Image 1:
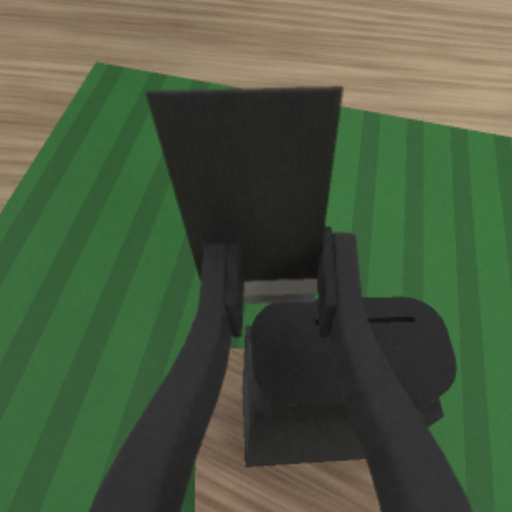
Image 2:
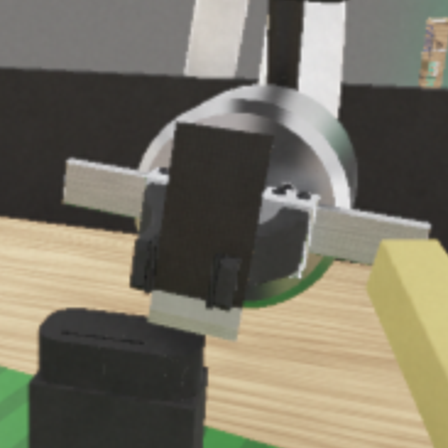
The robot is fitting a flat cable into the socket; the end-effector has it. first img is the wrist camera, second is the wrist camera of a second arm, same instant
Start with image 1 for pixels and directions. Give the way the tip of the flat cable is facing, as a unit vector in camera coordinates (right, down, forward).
[0.00, 0.51, 0.86]
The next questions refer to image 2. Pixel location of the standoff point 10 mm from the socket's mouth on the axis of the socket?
(102, 306)
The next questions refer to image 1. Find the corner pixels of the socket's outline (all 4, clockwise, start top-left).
(315, 319), (414, 316), (415, 321), (315, 324)
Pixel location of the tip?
(261, 301)
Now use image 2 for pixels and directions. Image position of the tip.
(191, 331)
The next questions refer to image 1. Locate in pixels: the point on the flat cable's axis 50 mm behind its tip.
(248, 136)
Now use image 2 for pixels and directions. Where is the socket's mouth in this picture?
(102, 337)
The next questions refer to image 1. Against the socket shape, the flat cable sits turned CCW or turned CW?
CW
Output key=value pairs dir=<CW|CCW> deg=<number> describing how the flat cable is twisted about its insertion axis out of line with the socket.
dir=CW deg=2
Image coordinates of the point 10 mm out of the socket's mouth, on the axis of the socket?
(376, 301)
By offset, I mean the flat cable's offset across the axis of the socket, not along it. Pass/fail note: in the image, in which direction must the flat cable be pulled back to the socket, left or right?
Right
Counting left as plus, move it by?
-25.7 mm
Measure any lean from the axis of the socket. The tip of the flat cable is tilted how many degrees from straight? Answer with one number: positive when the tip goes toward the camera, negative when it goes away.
-2°
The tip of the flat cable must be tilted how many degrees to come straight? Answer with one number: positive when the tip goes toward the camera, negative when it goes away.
+2°
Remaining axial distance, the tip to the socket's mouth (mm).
6.8 mm
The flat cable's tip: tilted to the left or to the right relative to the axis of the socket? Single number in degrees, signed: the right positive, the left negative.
5
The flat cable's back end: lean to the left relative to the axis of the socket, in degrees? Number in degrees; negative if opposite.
5
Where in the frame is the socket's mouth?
(365, 320)
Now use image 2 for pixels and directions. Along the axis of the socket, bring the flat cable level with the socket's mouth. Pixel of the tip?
(190, 353)
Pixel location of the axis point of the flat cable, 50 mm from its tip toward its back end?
(219, 157)
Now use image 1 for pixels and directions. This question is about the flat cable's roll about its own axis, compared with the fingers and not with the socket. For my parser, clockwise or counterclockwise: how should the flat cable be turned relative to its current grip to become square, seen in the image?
clockwise
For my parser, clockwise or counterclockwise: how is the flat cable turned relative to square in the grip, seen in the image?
counterclockwise
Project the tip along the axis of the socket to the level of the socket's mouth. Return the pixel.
(259, 314)
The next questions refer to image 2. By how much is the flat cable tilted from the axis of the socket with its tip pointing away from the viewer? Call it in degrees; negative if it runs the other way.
1
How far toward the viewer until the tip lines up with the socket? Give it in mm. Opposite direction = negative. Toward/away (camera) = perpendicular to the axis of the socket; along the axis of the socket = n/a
-7.5
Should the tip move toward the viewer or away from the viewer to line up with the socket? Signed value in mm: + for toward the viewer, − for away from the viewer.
-7.5
